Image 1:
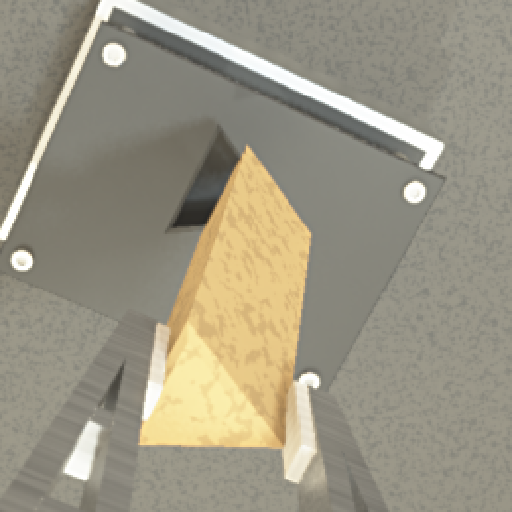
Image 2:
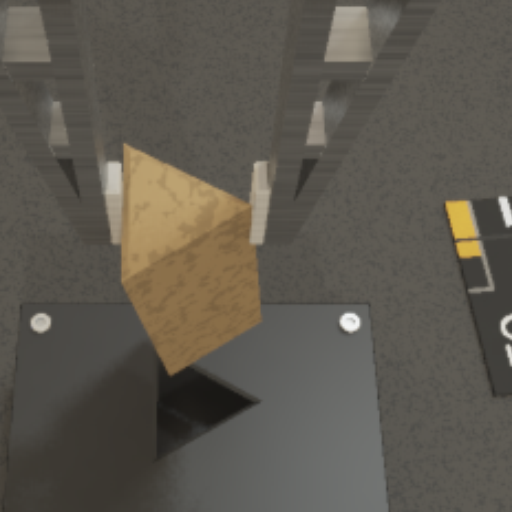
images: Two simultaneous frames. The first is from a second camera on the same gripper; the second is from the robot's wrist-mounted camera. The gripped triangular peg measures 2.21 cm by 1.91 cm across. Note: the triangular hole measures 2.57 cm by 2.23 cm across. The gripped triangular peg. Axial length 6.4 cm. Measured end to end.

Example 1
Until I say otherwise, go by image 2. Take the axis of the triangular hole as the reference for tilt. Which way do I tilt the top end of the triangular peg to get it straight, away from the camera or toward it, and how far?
Away from the camera, 7 degrees
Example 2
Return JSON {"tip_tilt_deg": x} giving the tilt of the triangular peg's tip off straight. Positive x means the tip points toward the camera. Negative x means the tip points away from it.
{"tip_tilt_deg": -7}
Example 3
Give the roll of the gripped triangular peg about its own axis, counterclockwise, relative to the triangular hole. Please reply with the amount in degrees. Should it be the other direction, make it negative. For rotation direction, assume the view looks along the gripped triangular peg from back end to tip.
0
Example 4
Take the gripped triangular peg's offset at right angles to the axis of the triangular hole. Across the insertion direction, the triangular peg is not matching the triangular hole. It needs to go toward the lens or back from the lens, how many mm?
Toward the lens, 9.0 mm.
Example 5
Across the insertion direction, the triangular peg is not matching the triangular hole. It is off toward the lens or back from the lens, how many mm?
Back from the lens, 9.0 mm.
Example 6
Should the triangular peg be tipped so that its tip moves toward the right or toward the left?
Its tip should move toward the left.
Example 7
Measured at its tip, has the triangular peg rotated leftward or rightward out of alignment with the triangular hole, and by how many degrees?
Rightward, 5°
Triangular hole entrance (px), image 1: (224, 194)
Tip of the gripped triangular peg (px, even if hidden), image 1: (253, 203)
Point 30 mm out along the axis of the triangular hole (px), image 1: (223, 249)
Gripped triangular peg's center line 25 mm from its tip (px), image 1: (236, 264)
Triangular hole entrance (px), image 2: (189, 401)
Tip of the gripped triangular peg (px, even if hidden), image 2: (200, 325)
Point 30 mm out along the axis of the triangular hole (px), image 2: (189, 354)
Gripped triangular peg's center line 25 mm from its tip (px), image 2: (189, 288)
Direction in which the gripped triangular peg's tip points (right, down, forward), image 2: [0.10, 0.34, 0.94]
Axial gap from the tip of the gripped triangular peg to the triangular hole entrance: 23.6 mm
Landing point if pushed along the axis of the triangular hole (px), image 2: (199, 364)
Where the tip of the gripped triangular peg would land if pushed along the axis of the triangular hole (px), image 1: (251, 164)
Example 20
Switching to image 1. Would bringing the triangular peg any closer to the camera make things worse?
Yes
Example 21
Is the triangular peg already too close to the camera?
Yes
